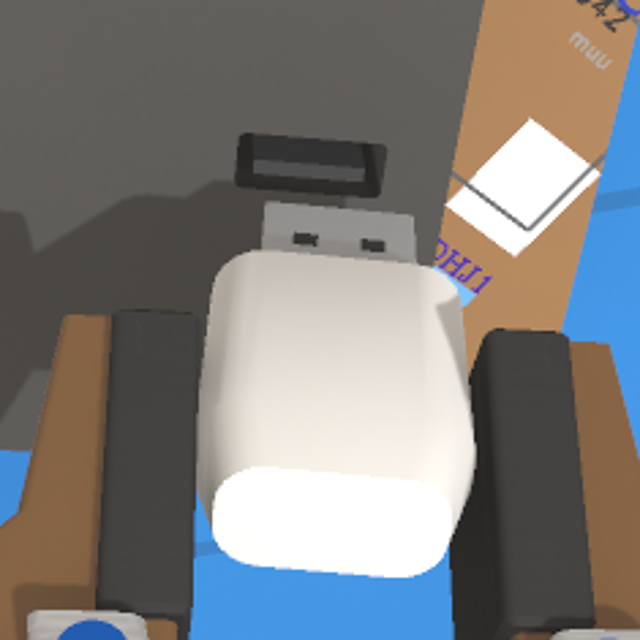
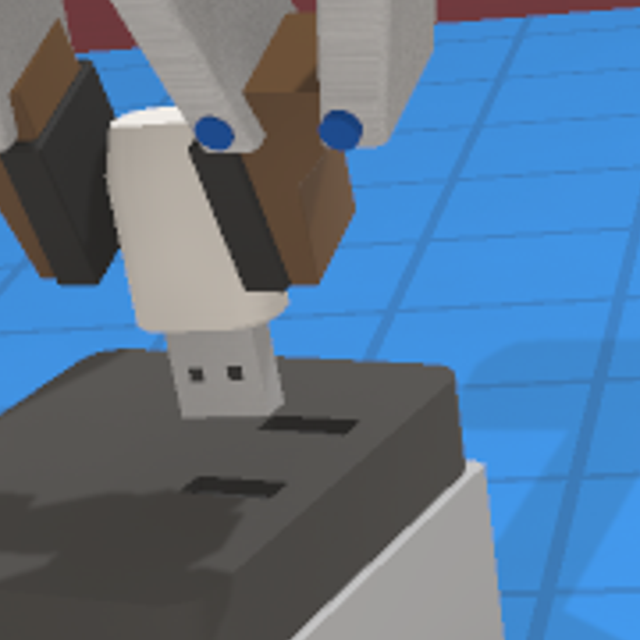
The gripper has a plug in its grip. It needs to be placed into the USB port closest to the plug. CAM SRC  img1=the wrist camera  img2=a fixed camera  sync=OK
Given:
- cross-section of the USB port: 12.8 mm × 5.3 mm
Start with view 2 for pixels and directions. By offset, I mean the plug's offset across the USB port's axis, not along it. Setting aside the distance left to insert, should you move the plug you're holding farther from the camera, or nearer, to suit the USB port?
Farther

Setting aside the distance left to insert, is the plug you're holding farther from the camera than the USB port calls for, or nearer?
Nearer

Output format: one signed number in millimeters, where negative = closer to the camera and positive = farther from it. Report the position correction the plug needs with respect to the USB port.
1.1

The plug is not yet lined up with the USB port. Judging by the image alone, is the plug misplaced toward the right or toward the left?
Toward the right

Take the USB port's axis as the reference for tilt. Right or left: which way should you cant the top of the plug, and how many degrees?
Right, 4 degrees

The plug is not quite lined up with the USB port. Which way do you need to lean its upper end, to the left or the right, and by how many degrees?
To the right, 4°

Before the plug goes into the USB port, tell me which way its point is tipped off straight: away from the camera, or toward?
Toward
